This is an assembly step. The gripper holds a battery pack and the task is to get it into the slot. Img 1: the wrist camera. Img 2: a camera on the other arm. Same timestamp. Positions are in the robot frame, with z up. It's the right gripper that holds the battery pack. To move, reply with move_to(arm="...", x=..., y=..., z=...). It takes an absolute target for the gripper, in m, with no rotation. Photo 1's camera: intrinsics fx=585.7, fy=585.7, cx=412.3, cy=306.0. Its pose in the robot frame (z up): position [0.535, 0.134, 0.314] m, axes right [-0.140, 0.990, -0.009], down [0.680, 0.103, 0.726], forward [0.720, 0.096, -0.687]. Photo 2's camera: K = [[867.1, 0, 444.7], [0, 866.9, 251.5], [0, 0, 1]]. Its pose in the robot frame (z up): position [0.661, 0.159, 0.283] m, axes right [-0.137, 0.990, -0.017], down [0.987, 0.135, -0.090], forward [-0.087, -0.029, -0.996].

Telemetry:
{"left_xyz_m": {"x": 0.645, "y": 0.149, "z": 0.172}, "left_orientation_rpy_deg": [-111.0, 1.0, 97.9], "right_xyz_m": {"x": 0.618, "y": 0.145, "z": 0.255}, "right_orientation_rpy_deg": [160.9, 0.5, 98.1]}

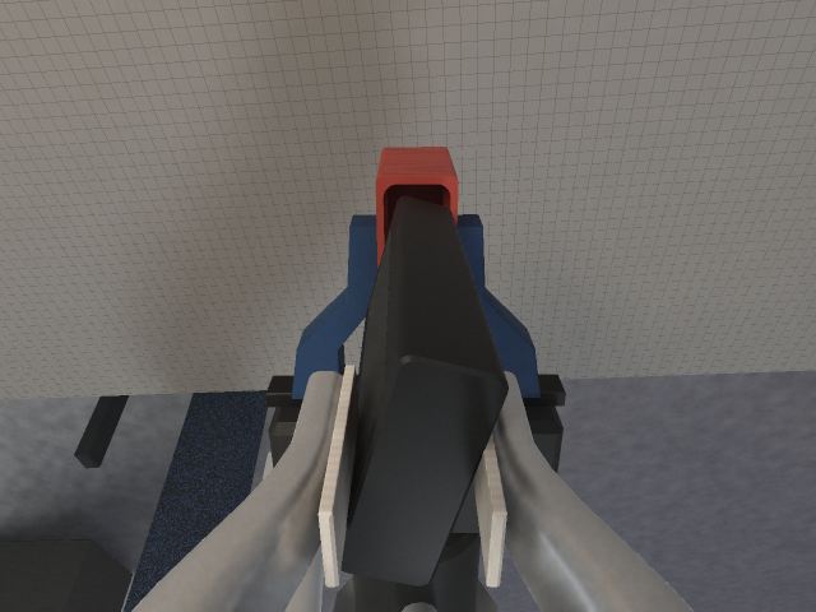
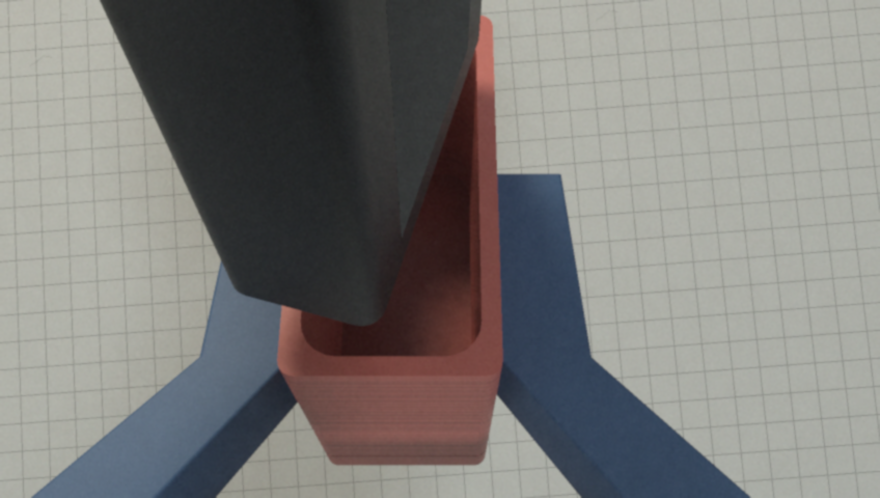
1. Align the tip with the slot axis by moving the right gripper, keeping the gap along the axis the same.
move_to(arm="right", x=0.617, y=0.148, z=0.255)
